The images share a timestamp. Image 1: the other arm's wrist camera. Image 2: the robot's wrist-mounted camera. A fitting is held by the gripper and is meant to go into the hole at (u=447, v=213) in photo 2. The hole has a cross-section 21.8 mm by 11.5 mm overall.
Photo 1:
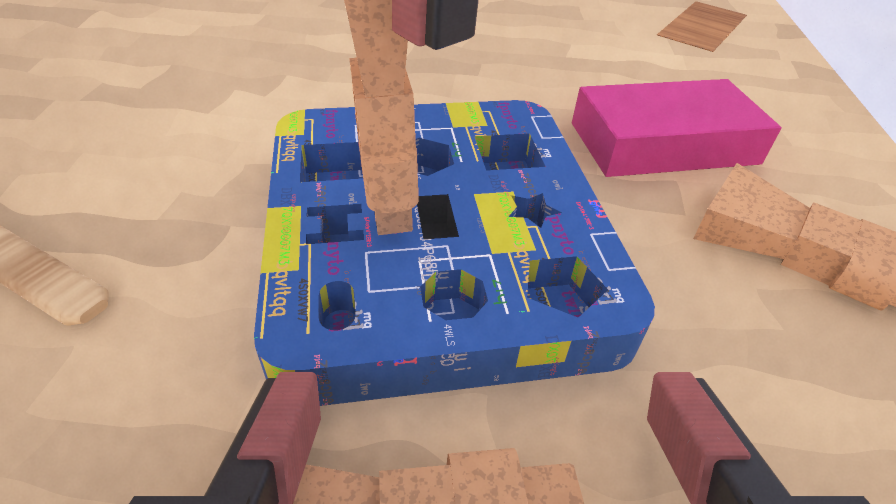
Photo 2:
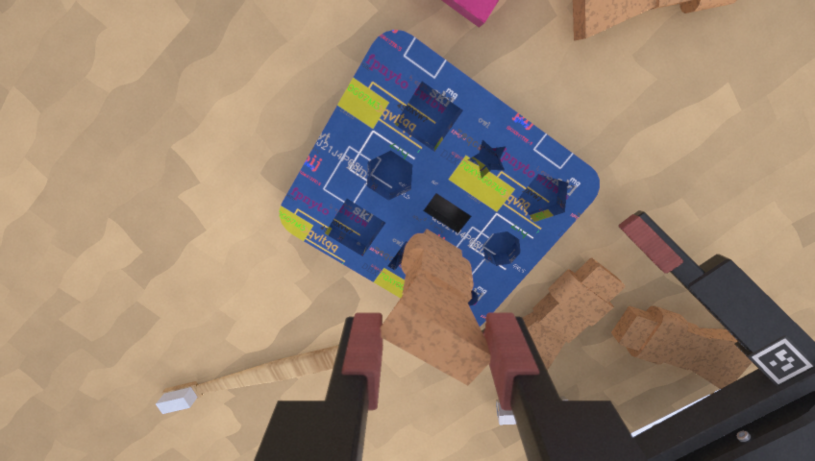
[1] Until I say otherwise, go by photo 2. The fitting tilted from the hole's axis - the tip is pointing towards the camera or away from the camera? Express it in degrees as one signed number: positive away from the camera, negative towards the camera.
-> 0

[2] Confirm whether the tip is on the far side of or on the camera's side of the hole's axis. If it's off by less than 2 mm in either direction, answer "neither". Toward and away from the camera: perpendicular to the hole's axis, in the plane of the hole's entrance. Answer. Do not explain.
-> Far side

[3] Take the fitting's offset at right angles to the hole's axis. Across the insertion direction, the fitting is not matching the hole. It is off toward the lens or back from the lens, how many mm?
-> Back from the lens, 14.5 mm.

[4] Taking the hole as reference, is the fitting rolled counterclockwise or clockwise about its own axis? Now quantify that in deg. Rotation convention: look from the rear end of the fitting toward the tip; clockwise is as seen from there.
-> Counterclockwise, 2 degrees

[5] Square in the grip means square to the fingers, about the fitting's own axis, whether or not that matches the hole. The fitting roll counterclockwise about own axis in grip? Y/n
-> No

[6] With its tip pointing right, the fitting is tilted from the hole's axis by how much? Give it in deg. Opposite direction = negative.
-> 3
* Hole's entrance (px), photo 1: [436, 215]
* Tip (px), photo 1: [391, 212]
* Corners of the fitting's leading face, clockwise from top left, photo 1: [372, 195], [403, 192], [411, 231], [378, 235]
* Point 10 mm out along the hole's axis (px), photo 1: [437, 191]
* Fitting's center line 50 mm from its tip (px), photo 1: [378, 57]
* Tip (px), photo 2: [438, 246]
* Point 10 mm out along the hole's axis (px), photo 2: [448, 220]
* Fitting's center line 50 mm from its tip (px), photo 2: [436, 302]
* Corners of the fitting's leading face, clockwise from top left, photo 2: [427, 228], [460, 249], [449, 264], [416, 244]
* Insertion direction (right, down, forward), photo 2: [0.04, -0.37, 0.93]
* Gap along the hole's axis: 6.8 mm
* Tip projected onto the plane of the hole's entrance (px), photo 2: [437, 241]
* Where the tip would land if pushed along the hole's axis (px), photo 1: [392, 229]

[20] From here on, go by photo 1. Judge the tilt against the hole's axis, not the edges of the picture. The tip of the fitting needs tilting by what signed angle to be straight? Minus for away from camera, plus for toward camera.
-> -2°
